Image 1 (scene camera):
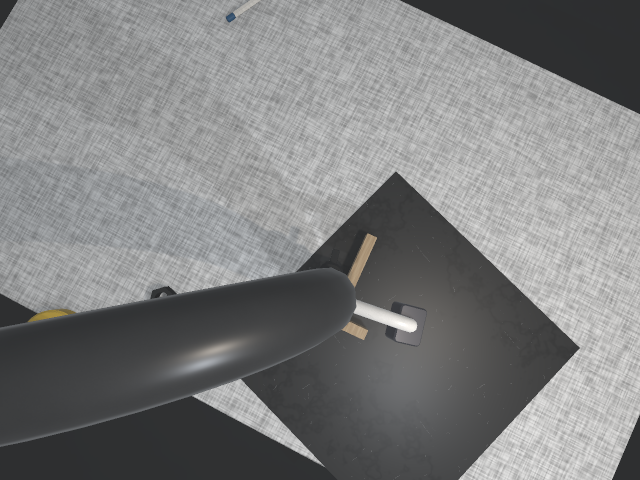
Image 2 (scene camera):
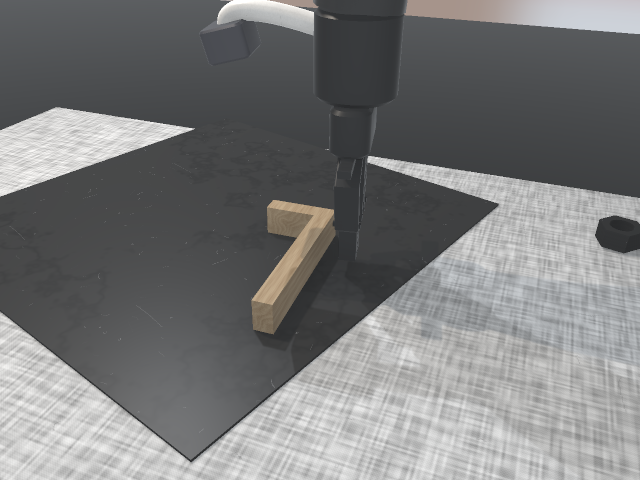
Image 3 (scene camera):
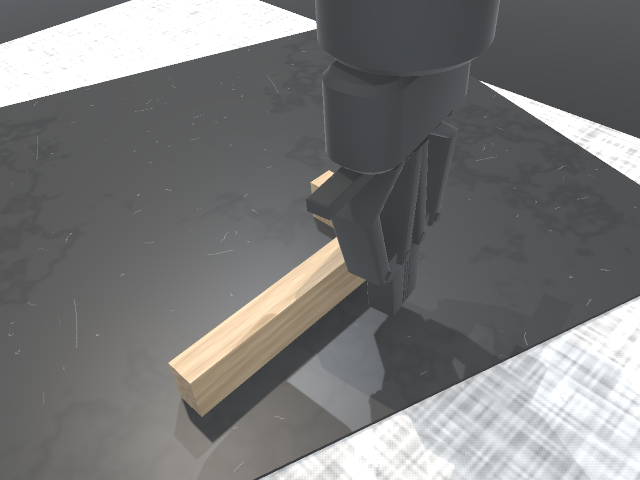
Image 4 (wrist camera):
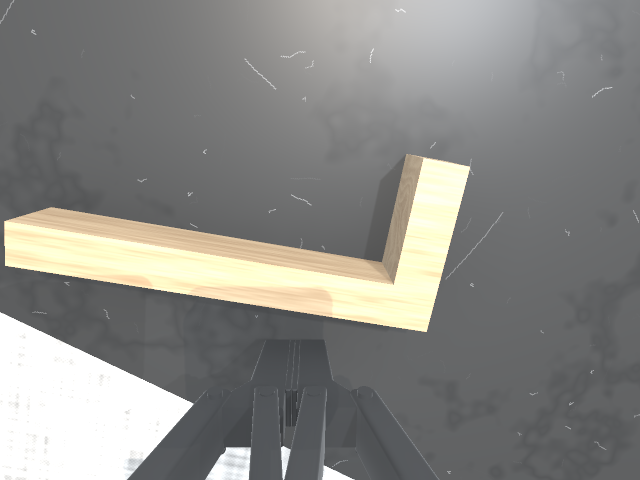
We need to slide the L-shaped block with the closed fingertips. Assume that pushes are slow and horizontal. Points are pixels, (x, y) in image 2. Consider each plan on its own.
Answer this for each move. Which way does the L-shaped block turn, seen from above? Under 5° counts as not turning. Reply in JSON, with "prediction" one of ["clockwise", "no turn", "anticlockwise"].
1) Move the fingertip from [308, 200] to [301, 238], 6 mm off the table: {"prediction": "no turn"}
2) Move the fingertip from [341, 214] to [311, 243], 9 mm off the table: {"prediction": "no turn"}
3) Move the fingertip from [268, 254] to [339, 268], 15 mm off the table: {"prediction": "anticlockwise"}
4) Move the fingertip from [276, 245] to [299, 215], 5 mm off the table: {"prediction": "clockwise"}
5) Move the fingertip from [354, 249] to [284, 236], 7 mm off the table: {"prediction": "anticlockwise"}
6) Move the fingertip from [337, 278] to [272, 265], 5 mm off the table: {"prediction": "clockwise"}
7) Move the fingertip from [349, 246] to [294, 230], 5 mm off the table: {"prediction": "anticlockwise"}
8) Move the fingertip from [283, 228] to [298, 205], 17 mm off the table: {"prediction": "clockwise"}
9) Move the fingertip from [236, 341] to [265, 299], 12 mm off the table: {"prediction": "no turn"}
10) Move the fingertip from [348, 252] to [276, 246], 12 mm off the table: {"prediction": "anticlockwise"}
